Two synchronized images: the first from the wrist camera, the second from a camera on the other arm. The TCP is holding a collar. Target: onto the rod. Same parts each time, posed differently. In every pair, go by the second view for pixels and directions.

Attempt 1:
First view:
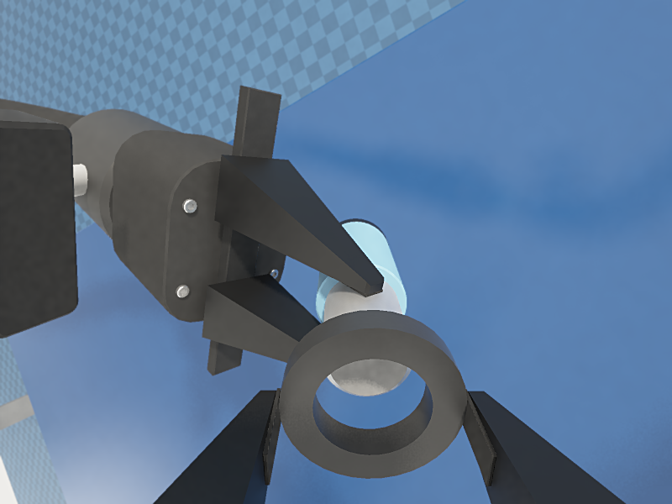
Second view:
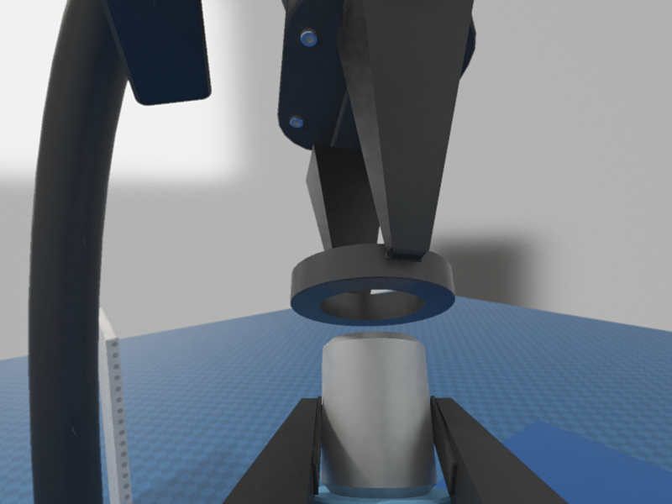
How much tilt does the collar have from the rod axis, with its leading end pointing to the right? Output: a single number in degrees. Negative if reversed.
0.0
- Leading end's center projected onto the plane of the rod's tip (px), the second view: x=373, y=341
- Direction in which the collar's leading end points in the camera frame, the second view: [0.00, 0.91, -0.42]

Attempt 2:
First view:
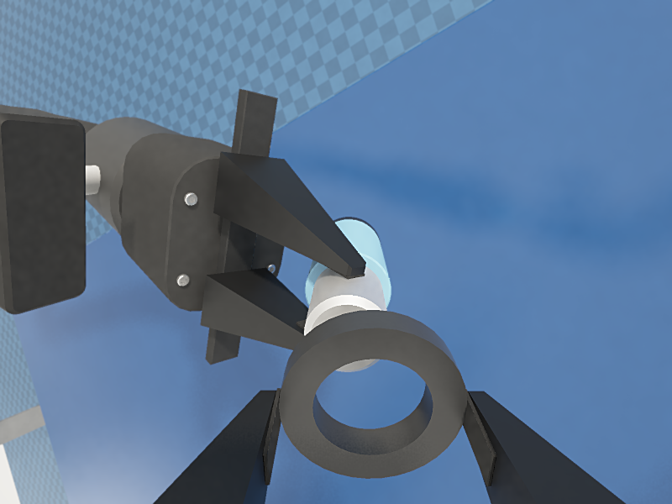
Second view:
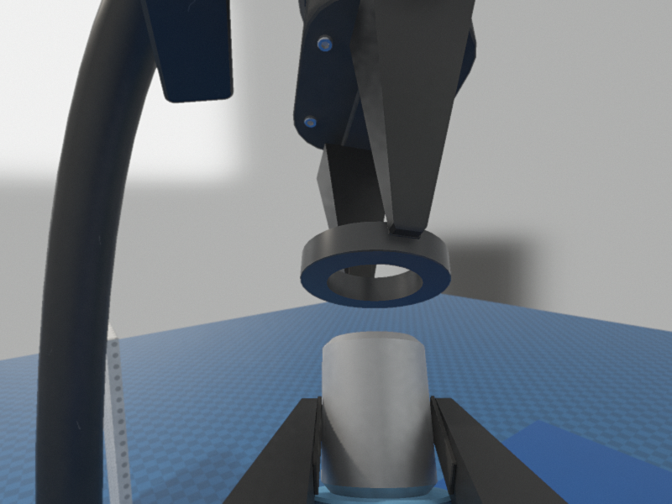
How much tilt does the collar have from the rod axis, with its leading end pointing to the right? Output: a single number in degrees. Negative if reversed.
-1.9
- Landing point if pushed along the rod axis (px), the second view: x=377, y=346
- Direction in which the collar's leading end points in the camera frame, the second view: [-0.03, 0.89, -0.45]

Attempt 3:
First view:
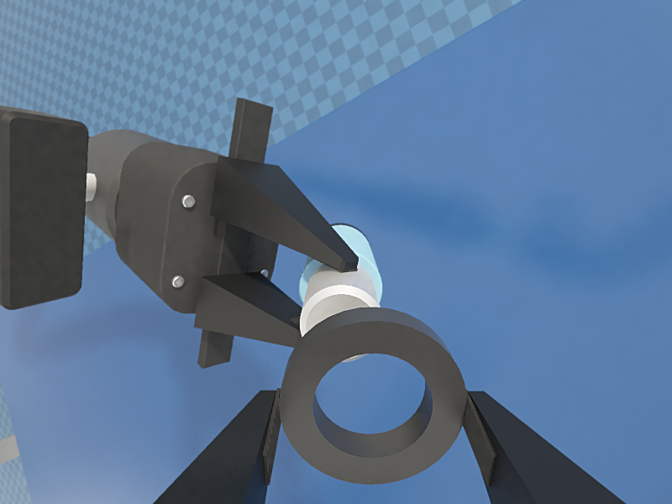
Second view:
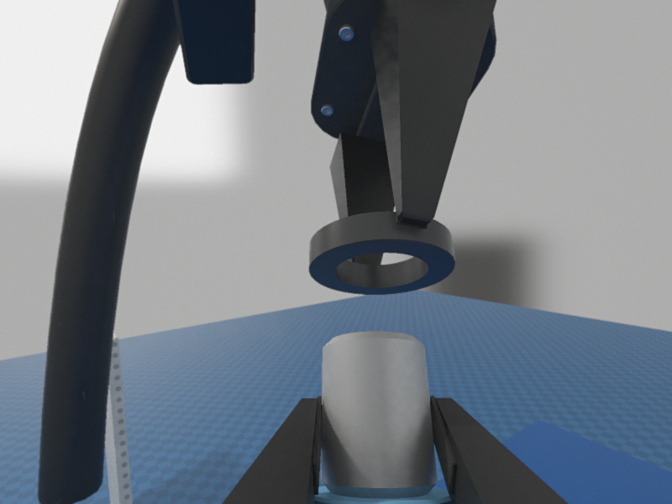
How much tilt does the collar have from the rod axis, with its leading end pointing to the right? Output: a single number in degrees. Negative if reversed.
0.0
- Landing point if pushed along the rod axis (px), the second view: x=385, y=347
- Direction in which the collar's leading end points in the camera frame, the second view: [0.00, 0.91, -0.42]
